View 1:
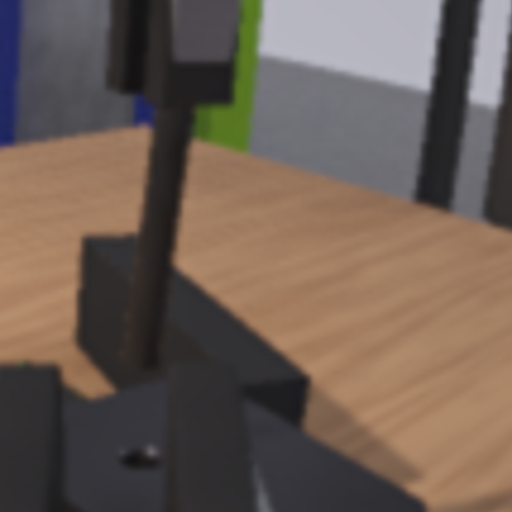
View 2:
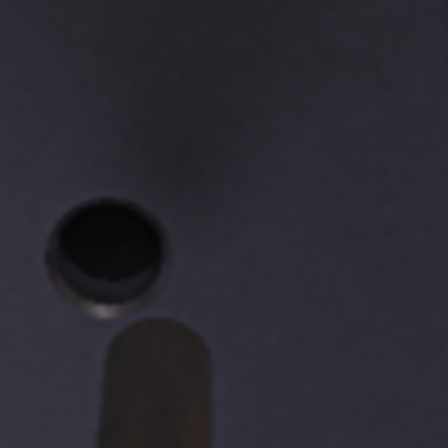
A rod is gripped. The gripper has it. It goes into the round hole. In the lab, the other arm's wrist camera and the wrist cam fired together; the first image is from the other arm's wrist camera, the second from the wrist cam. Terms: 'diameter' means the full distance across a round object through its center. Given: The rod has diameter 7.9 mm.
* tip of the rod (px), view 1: (140, 362)
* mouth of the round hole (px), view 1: (140, 458)
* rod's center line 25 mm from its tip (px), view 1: (156, 250)
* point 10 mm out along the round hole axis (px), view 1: (144, 417)
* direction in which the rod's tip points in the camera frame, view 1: [-0.12, 0.94, 0.33]
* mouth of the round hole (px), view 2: (108, 258)
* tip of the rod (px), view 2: (158, 368)
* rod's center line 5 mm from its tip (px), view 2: (157, 399)
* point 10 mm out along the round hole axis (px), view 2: (104, 304)
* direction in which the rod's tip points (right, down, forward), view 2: [0.03, -0.50, 0.87]
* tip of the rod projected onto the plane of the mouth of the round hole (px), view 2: (161, 265)
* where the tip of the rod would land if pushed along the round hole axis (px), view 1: (132, 448)
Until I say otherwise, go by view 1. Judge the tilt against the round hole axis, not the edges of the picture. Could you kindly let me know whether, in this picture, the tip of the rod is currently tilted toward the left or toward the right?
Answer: The tip is tilted toward the left.
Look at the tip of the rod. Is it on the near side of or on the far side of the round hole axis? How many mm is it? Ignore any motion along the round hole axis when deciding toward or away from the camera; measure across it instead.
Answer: 3.9 mm to the far side
